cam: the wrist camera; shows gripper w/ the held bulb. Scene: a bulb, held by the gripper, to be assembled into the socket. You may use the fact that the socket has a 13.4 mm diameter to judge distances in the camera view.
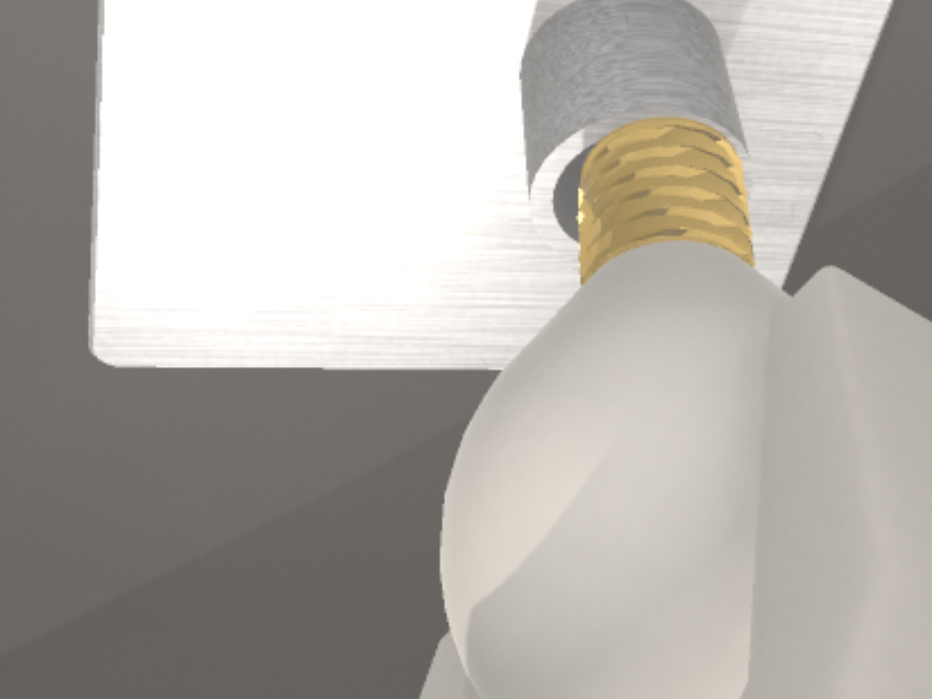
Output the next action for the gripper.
Tilt the bulb's rear end 4 deg right, pivoting on its leading end. Shift the bulb 1.5 mm left and 3.7 mm away from the camera. Then push it straight in.
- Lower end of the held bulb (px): (661, 172)
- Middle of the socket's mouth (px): (643, 193)
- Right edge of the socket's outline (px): (730, 176)
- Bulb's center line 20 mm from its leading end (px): (678, 409)
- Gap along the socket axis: 1.8 mm
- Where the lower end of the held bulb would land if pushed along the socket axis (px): (657, 155)
